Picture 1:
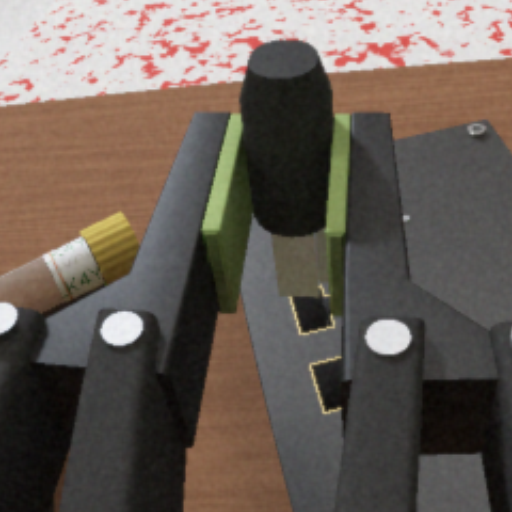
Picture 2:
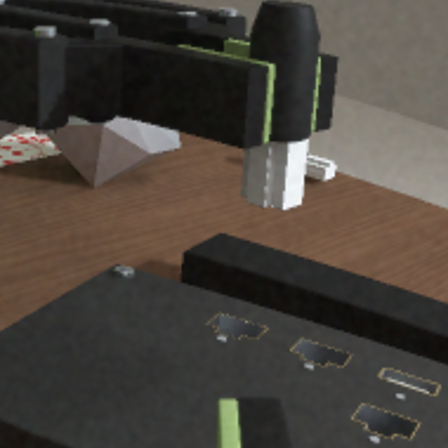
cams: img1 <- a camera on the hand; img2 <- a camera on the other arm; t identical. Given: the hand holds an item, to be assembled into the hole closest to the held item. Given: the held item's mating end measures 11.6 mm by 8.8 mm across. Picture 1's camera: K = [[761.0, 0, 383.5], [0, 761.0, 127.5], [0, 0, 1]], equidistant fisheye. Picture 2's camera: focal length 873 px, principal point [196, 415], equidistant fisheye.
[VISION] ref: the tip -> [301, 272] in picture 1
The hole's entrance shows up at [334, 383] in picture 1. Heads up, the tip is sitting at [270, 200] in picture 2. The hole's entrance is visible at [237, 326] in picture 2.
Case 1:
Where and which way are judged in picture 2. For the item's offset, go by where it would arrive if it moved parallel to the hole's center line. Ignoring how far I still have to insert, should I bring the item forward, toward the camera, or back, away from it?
I should bring it forward.

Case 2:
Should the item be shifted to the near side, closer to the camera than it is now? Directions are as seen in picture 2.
Yes

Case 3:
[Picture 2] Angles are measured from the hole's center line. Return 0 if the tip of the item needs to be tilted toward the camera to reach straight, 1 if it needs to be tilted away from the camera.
0

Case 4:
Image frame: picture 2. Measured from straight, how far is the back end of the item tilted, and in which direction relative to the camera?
2°, toward the camera

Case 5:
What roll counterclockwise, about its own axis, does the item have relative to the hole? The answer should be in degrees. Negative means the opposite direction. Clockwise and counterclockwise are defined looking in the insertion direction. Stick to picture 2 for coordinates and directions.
-16

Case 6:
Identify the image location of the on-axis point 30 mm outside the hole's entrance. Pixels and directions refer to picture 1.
[316, 283]

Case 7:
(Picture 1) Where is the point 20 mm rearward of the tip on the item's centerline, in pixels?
[293, 184]

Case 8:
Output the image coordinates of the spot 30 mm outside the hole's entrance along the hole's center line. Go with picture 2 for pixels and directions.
[254, 201]

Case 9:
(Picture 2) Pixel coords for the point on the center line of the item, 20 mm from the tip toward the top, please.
[278, 111]

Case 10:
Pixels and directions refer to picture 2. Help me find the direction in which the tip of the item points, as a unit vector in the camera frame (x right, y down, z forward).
[-0.05, 0.83, 0.56]

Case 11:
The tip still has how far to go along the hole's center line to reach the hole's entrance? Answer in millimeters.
31 mm

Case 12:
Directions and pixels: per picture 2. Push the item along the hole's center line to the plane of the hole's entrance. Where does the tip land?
[252, 326]

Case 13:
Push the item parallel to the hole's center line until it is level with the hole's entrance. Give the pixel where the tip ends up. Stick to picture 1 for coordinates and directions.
[321, 375]
